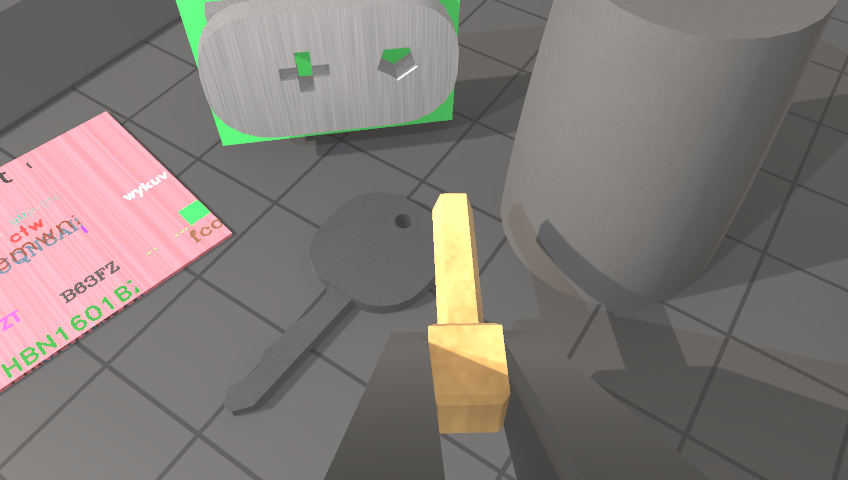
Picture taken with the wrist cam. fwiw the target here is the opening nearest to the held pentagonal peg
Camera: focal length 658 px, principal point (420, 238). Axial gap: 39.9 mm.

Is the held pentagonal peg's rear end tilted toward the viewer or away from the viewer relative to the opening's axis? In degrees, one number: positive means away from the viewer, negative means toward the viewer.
-6
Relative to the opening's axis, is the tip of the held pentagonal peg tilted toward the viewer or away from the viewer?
Away
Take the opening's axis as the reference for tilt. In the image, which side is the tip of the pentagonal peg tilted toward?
Right
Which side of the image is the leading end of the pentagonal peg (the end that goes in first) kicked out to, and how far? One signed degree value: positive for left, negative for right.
-8°
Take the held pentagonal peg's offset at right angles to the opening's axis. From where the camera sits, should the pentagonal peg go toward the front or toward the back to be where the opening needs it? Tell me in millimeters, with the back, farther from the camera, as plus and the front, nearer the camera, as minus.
-1 mm
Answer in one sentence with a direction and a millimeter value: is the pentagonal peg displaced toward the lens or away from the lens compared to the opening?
It is displaced 1 mm away from the lens.
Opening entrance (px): (397, 63)
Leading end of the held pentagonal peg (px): (452, 205)
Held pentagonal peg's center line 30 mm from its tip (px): (463, 355)
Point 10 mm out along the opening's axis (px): (404, 94)
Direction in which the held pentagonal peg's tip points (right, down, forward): [-0.02, -0.76, 0.65]
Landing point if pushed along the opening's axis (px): (414, 61)
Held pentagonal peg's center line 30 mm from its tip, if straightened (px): (492, 360)
